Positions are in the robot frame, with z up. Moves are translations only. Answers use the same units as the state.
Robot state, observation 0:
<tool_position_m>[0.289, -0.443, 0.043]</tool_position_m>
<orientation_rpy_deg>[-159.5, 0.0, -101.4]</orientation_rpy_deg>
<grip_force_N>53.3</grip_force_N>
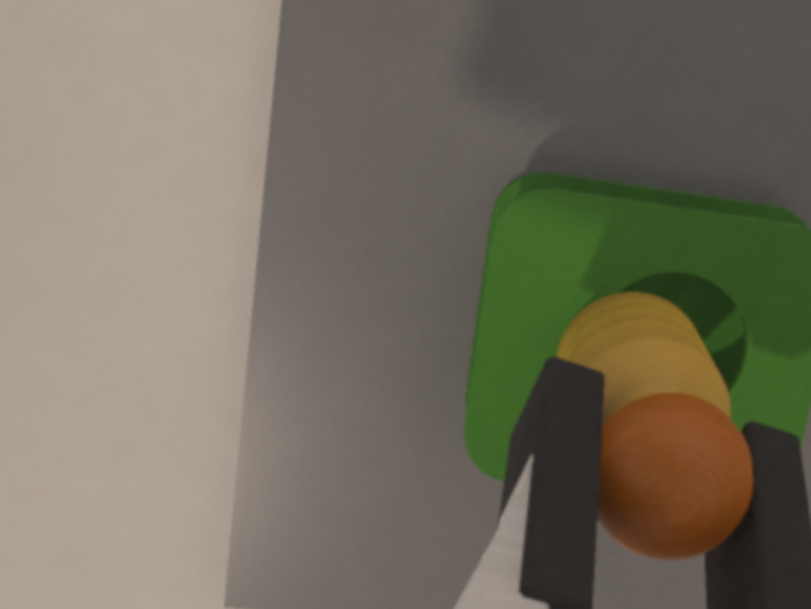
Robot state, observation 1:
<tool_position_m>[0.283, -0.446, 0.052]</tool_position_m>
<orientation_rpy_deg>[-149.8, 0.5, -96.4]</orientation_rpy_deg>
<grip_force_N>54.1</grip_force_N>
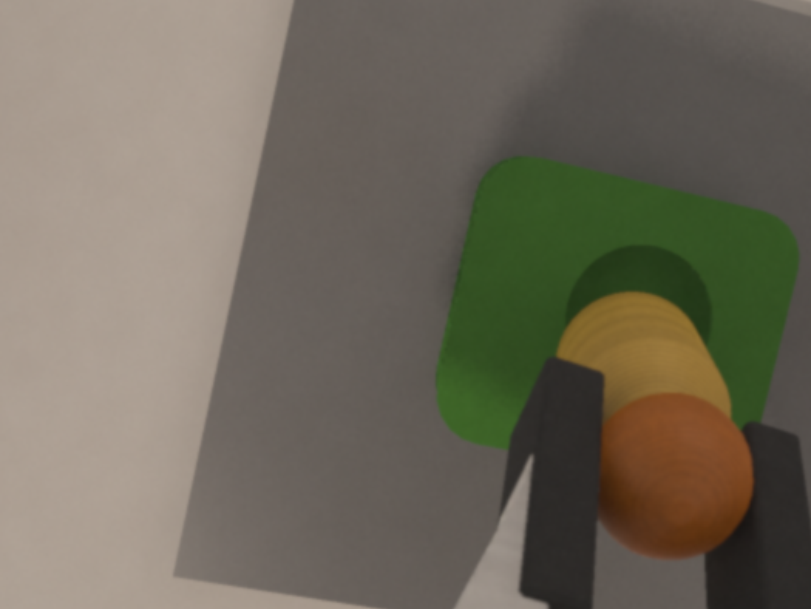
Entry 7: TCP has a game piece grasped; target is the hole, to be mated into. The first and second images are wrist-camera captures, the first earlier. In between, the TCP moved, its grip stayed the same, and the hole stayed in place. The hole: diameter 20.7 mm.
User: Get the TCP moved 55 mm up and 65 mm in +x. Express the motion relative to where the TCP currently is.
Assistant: [0.065, 0.000, 0.055]
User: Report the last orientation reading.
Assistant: [-149.8, 0.5, -96.4]
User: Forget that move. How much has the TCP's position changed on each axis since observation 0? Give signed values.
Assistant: [-0.006, -0.003, 0.009]
